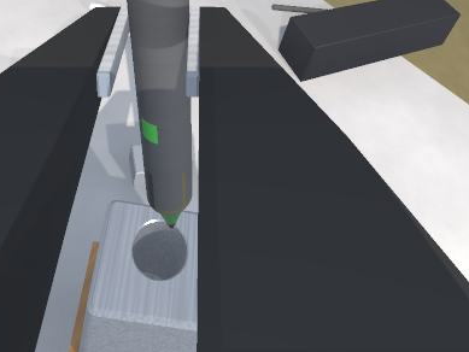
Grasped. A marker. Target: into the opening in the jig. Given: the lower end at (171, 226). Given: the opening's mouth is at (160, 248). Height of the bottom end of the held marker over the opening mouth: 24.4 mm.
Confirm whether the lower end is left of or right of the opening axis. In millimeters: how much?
Right, 1.6 mm

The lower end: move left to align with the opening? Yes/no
Yes

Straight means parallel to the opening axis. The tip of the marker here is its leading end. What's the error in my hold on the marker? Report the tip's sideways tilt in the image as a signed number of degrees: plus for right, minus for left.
10°

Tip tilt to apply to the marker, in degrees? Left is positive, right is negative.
+10°

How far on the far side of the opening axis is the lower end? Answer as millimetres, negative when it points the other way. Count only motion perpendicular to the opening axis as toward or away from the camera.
-4.4

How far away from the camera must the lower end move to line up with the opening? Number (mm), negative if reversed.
4.4

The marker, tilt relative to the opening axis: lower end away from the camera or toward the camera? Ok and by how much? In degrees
Away, 3 degrees

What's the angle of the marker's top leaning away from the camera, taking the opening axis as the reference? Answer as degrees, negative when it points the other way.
-3
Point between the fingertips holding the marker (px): (160, 14)
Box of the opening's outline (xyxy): [132, 220, 187, 279]
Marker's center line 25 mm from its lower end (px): (169, 182)
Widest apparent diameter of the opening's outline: 59 px
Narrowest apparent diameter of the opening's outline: 54 px
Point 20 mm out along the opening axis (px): (168, 219)
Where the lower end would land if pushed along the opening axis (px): (160, 262)
